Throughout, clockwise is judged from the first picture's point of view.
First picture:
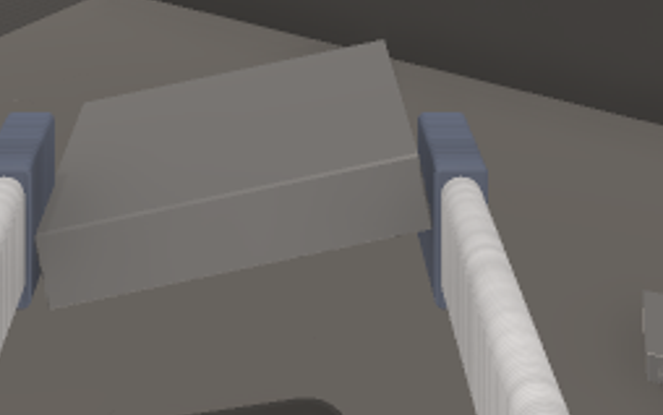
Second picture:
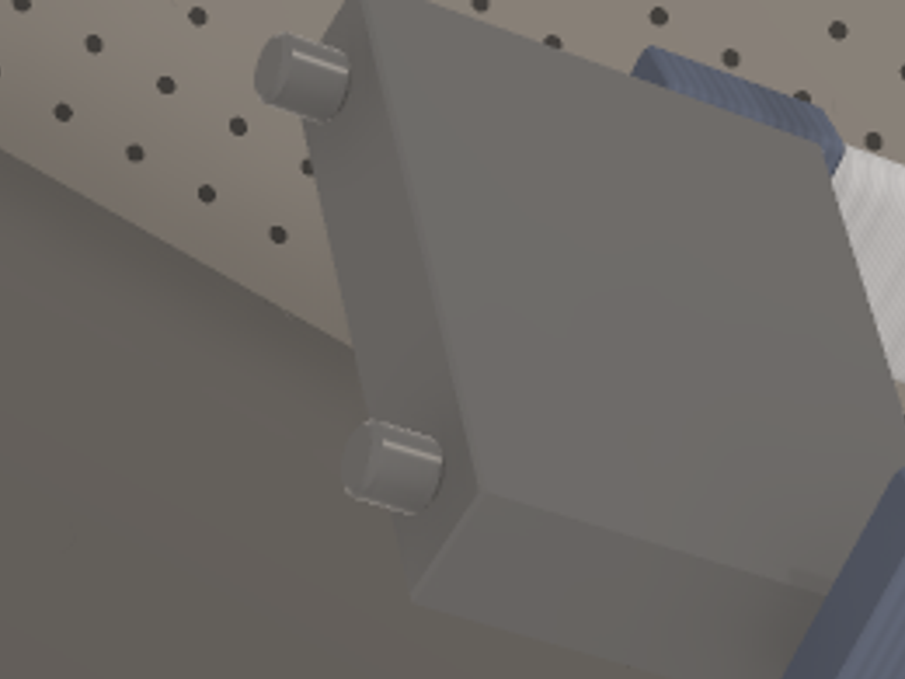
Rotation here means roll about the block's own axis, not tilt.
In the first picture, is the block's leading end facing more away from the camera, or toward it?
Away

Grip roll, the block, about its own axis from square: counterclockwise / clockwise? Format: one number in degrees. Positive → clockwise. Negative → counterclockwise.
-12

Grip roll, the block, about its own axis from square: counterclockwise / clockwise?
Counterclockwise
